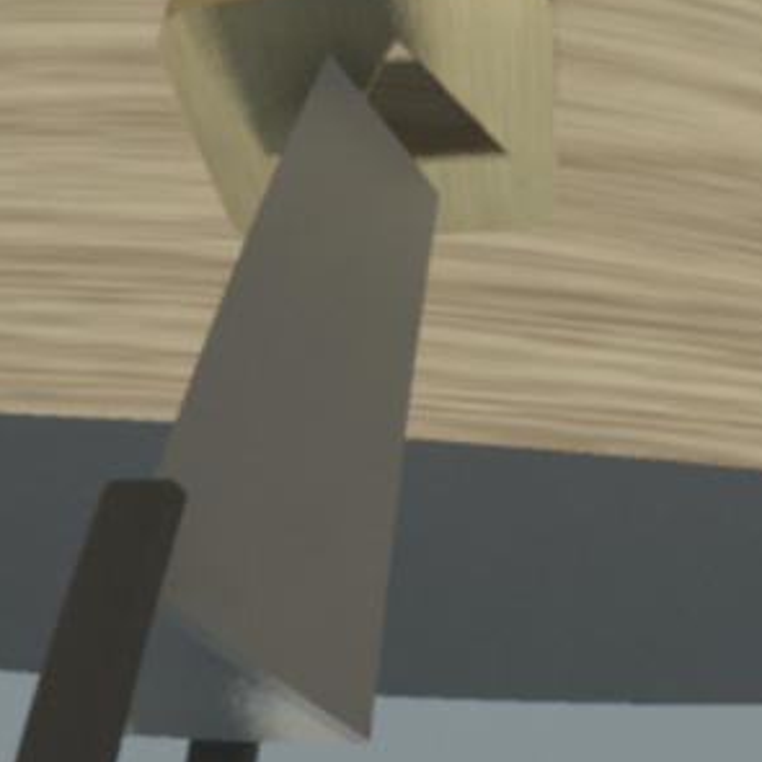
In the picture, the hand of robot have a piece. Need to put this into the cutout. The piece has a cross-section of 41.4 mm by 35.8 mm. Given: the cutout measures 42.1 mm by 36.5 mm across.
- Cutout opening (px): (411, 124)
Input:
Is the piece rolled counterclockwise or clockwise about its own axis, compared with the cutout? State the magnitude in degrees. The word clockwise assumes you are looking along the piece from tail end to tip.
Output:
Clockwise, 1.6 degrees
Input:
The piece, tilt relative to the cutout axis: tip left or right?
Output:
Right
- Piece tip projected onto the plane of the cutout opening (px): (347, 119)
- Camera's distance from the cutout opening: 22.4 cm
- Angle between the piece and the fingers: 0.0 degrees
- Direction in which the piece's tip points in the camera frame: [0.00, -0.78, 0.63]
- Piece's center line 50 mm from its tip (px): (300, 279)
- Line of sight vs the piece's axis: 29.2 degrees
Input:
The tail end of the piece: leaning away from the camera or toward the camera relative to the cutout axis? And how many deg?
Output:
Toward, 16.6 degrees
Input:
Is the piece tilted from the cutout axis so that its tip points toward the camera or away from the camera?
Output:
Away
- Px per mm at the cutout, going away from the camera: 3.1
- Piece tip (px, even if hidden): (342, 149)
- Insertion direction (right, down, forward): [-0.02, -0.93, 0.37]
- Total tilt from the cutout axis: 17.2 degrees
